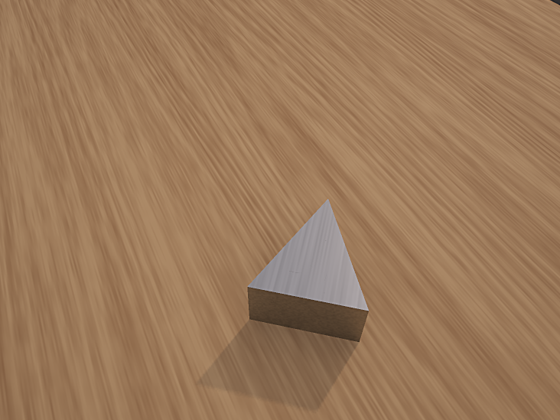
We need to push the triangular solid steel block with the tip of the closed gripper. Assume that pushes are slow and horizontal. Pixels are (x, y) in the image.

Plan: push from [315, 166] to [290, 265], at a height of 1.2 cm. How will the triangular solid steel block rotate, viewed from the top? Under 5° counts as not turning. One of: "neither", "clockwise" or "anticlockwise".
neither
